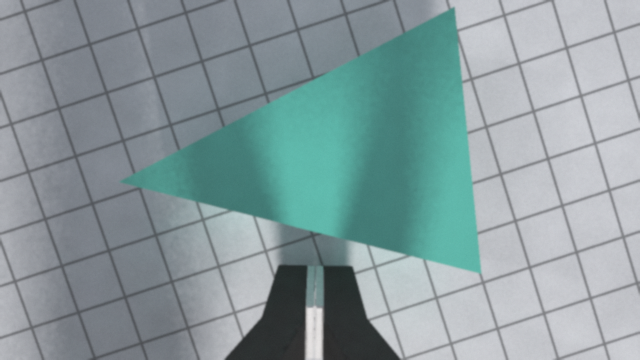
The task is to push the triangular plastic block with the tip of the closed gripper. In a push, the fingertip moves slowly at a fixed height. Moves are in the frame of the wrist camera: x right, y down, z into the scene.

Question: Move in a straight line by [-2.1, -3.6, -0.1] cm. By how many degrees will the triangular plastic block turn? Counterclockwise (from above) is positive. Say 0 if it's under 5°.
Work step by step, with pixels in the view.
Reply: The push goes from [315, 290] to [247, 176].
In the view, it goes mostly up.
The center of mass is at [347, 156].
The push's line passes left of the center of mass.
Pushing up, left of the center of mass, turns it clockwise.
Answer: -25

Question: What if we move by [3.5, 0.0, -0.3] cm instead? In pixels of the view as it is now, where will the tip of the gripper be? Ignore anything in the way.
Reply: [426, 292]

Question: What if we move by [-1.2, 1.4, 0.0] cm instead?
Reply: [277, 333]
